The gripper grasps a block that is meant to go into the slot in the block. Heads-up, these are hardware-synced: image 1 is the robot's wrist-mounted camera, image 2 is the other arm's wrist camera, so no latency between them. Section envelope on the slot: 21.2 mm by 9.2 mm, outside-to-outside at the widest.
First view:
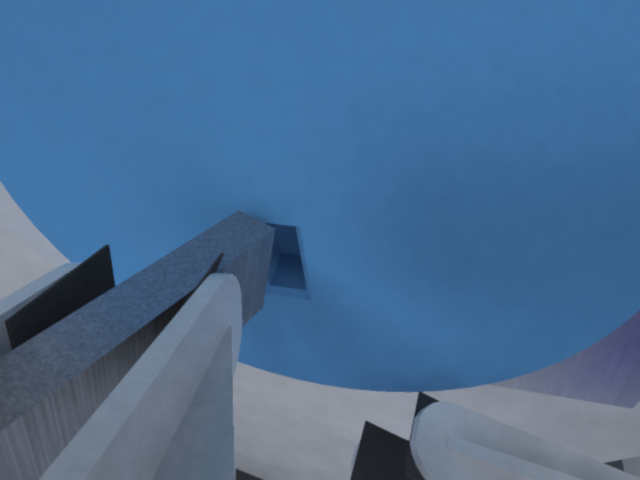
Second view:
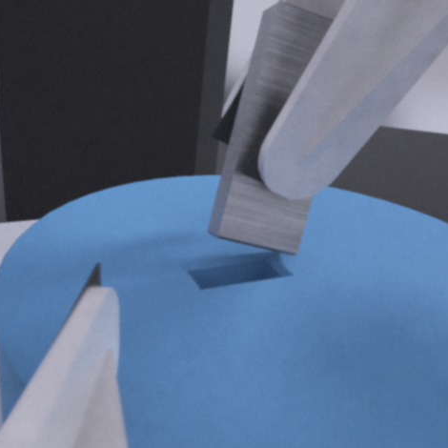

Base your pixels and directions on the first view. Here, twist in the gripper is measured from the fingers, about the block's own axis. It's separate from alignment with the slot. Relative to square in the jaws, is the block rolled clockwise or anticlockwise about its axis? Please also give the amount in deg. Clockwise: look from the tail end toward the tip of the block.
11° clockwise
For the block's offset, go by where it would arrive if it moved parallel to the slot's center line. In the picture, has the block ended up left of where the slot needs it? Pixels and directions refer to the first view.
Yes
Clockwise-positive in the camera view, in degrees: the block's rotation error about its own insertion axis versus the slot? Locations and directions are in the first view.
10°
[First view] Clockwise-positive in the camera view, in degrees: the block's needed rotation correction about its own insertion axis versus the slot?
-10°
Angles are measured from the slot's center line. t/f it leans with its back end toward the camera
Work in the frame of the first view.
true
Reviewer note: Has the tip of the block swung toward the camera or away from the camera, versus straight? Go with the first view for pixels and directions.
The tip has swung 10° away from the camera.
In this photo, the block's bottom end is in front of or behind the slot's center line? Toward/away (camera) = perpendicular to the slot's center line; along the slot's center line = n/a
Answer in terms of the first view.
in front
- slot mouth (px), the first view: [279, 263]
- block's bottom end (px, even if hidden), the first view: [253, 259]
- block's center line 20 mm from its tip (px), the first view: [182, 315]
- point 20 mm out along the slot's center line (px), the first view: [248, 345]
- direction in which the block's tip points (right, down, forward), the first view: [0.48, -0.43, 0.76]
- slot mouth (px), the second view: [236, 269]
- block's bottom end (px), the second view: [250, 244]
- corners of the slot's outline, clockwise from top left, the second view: [186, 265], [265, 254], [285, 273], [202, 285]
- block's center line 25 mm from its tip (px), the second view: [278, 142]
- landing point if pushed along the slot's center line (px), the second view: [248, 259]
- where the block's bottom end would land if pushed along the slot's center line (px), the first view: [259, 245]
